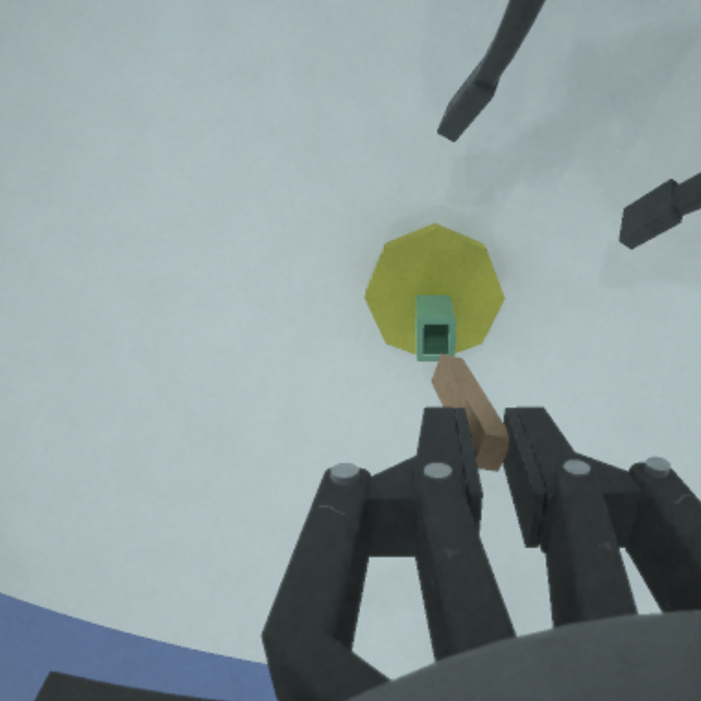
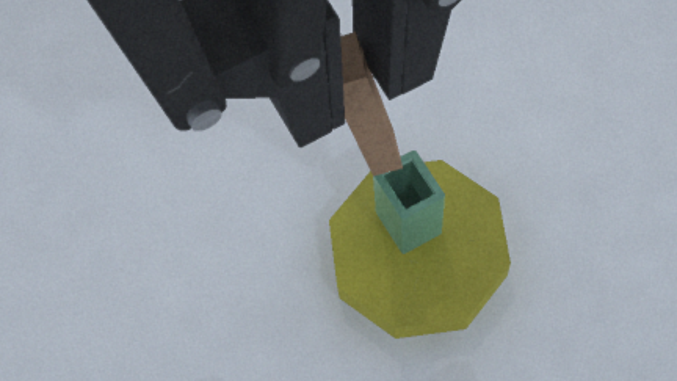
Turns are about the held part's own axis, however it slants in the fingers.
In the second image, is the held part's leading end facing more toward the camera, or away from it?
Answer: away

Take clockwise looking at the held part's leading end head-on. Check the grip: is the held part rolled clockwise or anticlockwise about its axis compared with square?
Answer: anticlockwise

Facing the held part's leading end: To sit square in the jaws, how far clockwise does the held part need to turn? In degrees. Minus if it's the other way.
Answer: 18
